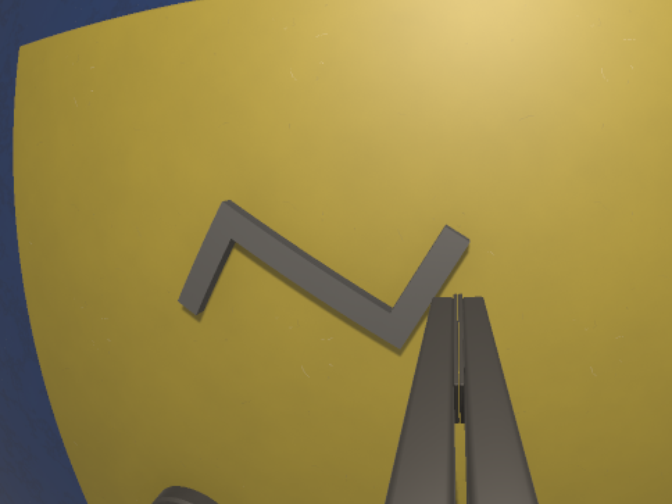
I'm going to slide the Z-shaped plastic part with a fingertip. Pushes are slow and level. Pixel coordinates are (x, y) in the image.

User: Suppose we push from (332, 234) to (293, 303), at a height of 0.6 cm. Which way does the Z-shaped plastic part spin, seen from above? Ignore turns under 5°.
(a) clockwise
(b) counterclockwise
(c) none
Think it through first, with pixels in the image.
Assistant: In the image, it goes mostly down.
The center of mass is at (309, 273).
The push's line passes through the center of mass.
Pushing down, through the center of mass, slides it with almost no turn.
Answer: c
